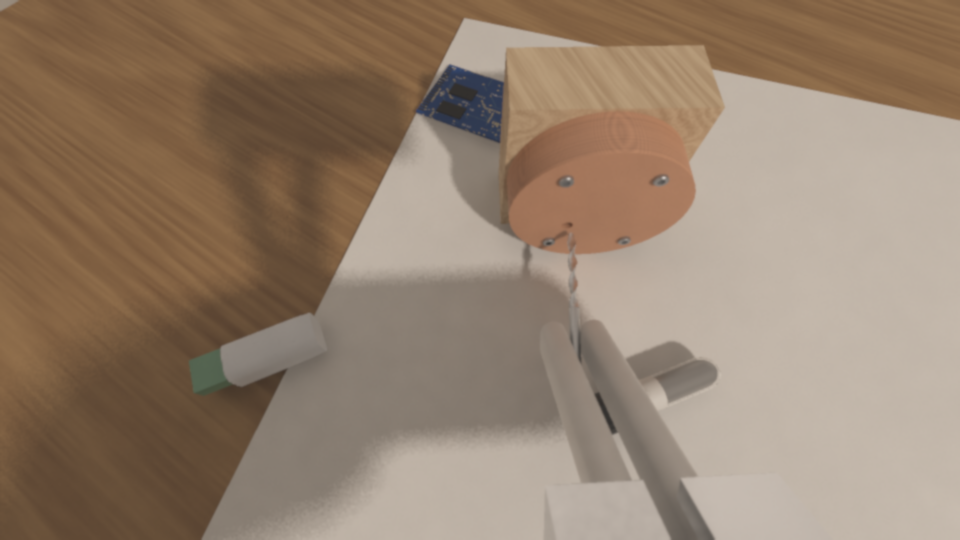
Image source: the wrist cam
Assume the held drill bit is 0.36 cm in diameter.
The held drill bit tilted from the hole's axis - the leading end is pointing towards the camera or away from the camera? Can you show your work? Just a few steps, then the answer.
If it were straight, the held drill bit would be seen about 61° from end-on
It's seen about 56° from end-on
Its rear end leans 61 - 56 = 5° towards the camera, so its leading end points away from the camera
So: Away
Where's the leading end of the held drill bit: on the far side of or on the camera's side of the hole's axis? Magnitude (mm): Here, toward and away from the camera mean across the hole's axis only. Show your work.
Leading end at (571, 234), hole at (566, 225)
Gap along the axis ≈ 2.8 mm
Pushed straight in, it lands at (570, 228)
Its miss has a component of 3.8 px away from the camera
Scale that way ≈ 1.28 px/mm
Offset = 3.8 / 1.28 = 3.0 mm
So: Far side, 3.0 mm
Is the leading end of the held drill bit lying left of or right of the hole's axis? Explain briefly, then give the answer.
Leading end at (571, 234), hole at (566, 225)
Gap along the axis ≈ 2.8 mm
Pushed straight in, it lands at (570, 228)
Its miss has a component of 3.8 px right
Scale that way ≈ 2.59 px/mm
Offset = 3.8 / 2.59 = 1.5 mm
So: Right
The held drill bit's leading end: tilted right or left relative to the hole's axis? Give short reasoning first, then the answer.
Leading end at (571, 234)
30 mm back along its center line: (573, 303)
If it were straight, that would be at (580, 306)
The difference has a component of 6.1 px left
At about 2.82 px/mm, that's 6.1 / 2.82 = 2.2 mm
Its rear end leans asin(2.2 / 30) = 4° that way, so its leading end points right
So: Right
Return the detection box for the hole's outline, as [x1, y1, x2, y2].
[560, 222, 572, 228]
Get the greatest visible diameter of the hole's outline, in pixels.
12 px
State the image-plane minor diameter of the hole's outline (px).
6 px
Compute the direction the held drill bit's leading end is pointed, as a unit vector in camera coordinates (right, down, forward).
[0.08, -0.87, 0.49]
